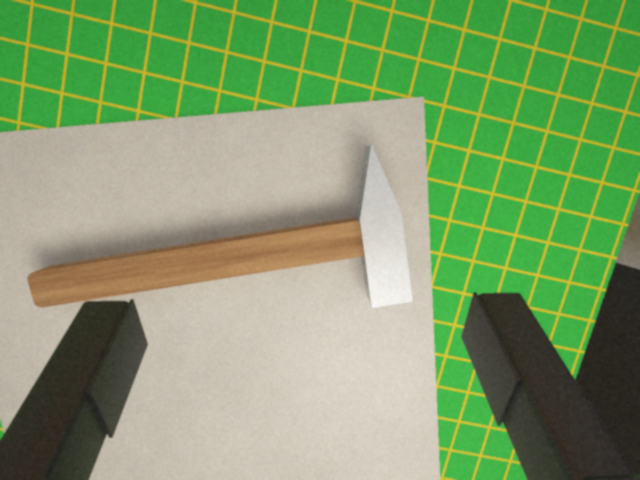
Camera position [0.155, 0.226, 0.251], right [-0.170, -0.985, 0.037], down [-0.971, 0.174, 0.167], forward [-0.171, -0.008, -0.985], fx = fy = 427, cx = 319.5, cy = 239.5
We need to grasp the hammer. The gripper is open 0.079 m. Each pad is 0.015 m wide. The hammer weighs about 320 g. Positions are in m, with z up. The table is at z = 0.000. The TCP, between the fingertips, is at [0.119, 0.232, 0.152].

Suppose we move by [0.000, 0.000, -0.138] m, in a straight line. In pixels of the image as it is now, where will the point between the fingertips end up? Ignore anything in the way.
[304, 233]

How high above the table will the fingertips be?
0.014 m

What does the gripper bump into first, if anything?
The hammer

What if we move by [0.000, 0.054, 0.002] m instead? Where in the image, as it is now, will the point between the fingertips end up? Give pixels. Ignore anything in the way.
[80, 361]

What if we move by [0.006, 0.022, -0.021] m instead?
[228, 288]
